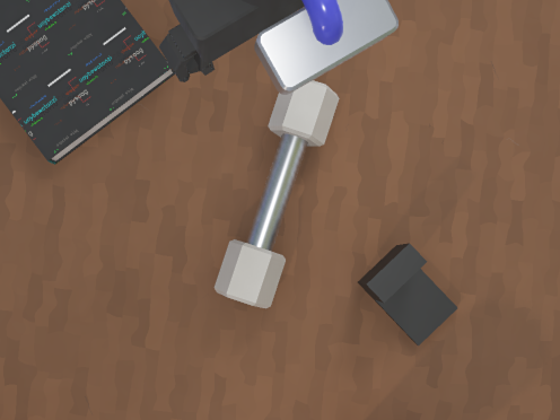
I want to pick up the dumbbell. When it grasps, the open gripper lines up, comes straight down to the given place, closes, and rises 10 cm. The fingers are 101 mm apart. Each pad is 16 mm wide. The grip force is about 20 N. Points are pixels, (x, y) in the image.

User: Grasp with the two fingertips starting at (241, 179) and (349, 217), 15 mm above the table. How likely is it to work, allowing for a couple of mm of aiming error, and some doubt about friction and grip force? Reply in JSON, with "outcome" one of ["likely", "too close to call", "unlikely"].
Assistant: {"outcome": "likely"}
